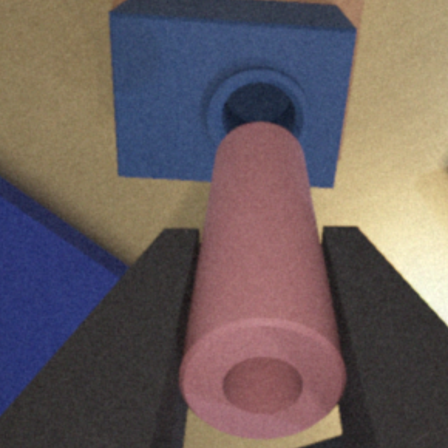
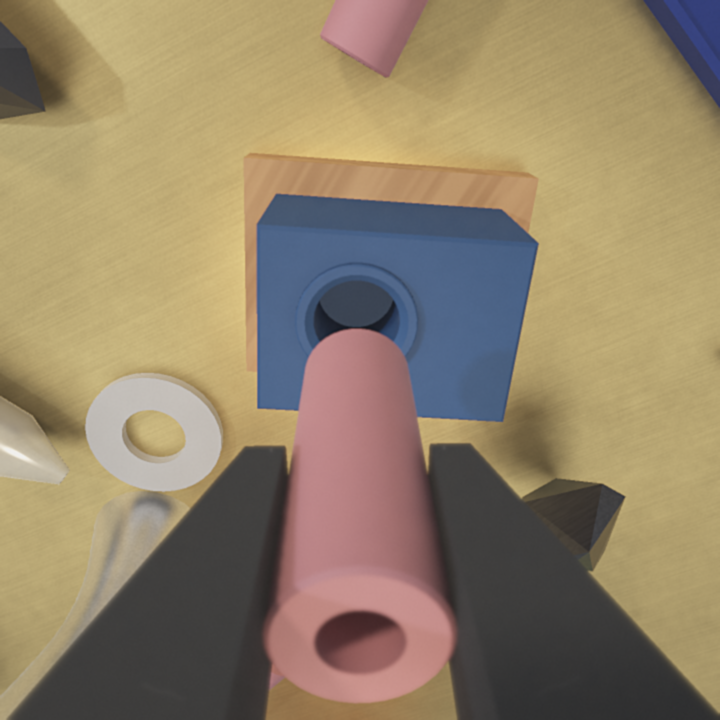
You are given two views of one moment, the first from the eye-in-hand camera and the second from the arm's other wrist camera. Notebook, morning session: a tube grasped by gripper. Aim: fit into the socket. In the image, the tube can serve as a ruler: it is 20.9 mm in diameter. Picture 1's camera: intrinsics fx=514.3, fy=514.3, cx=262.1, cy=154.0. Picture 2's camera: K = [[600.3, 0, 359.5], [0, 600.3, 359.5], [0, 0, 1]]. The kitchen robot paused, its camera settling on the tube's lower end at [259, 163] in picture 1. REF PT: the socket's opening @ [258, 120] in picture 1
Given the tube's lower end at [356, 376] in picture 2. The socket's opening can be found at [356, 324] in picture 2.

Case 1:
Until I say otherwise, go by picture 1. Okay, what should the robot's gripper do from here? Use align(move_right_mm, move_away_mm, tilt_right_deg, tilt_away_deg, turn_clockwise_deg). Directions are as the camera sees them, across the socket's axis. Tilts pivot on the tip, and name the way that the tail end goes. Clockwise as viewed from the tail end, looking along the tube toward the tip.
align(-0.1, 0.0, 0, 0, 0)
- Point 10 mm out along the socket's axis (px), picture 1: [259, 134]
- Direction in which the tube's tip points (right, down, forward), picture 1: [-0.01, -0.43, 0.90]
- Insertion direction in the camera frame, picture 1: [-0.01, -0.43, 0.90]
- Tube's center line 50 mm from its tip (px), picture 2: [359, 559]
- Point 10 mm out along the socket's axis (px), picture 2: [356, 341]
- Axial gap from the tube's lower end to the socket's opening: 27 mm
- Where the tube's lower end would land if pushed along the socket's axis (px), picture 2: [356, 325]
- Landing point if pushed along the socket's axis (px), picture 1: [259, 120]

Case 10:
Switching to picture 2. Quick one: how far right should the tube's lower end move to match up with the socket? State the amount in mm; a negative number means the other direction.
0
